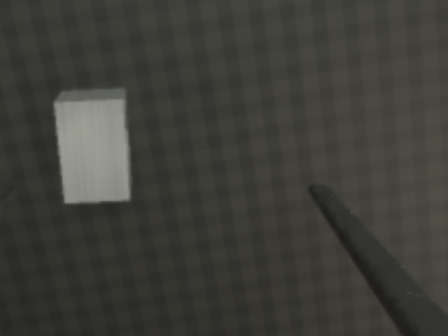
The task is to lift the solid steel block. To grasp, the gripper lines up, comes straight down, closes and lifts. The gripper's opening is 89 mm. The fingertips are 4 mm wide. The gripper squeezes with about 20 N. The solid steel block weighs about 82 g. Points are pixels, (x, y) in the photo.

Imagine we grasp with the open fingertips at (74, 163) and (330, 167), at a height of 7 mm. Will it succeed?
No.
